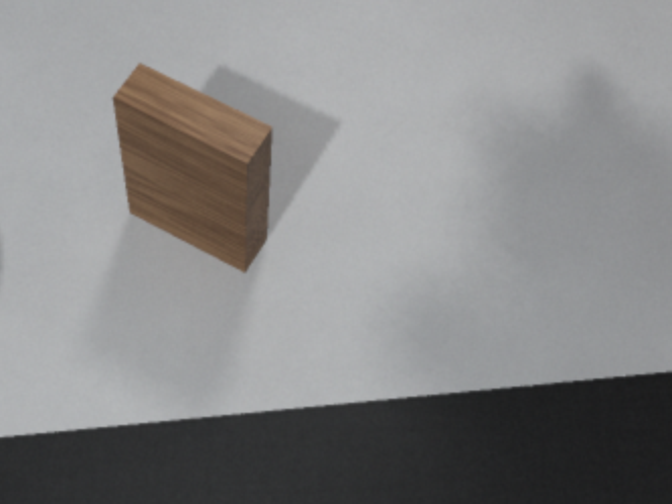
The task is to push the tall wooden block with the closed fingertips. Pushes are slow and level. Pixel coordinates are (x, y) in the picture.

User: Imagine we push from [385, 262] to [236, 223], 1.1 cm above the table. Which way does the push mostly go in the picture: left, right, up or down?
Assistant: left

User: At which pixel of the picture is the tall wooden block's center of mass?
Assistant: [195, 173]

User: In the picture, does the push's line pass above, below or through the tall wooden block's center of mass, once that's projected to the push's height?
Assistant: Through it

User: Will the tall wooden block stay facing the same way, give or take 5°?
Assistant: Yes.
